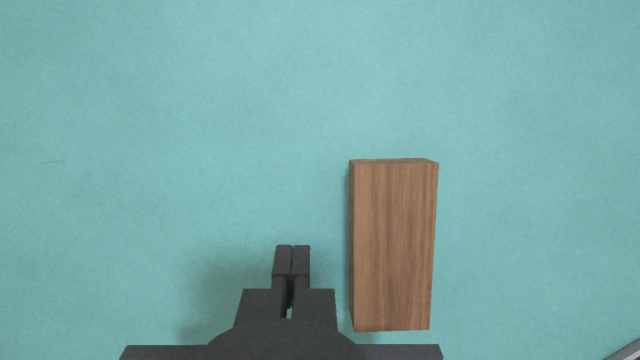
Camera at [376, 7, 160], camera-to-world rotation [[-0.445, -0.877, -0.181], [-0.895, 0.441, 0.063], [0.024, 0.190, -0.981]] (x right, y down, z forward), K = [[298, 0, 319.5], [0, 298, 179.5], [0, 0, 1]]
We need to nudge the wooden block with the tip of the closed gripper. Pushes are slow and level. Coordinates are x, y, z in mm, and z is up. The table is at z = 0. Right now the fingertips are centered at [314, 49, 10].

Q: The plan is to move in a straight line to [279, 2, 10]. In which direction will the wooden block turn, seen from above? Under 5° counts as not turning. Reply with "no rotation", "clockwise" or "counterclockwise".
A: counterclockwise
